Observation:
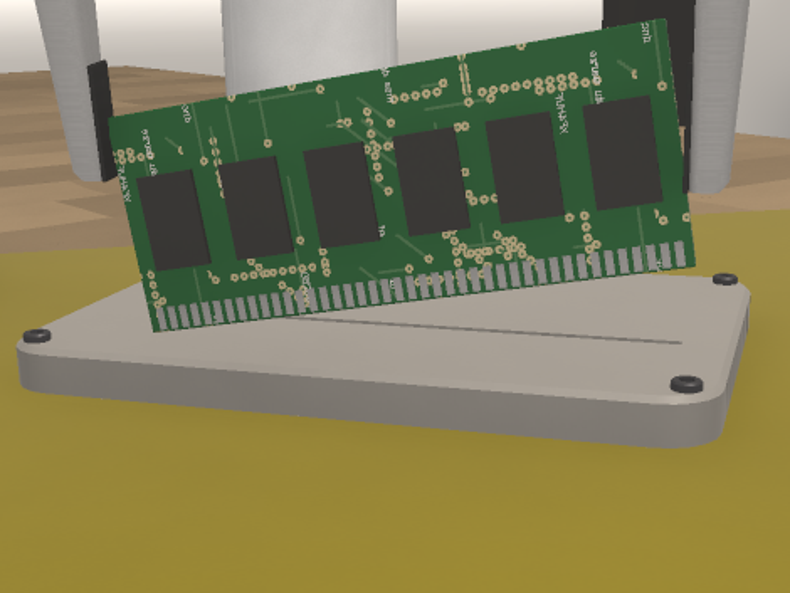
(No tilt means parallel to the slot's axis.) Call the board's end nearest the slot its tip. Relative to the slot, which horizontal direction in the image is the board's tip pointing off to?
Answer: Right
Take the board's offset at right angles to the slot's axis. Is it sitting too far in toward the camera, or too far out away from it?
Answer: Too far in toward the camera
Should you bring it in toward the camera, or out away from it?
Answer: Out away from it
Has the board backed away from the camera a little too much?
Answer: No
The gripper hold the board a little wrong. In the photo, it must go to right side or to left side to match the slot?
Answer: Right side
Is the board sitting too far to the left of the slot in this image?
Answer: Yes
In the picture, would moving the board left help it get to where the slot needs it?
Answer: No
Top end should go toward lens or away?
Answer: toward
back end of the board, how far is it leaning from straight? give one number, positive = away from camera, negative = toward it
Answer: +3.2°
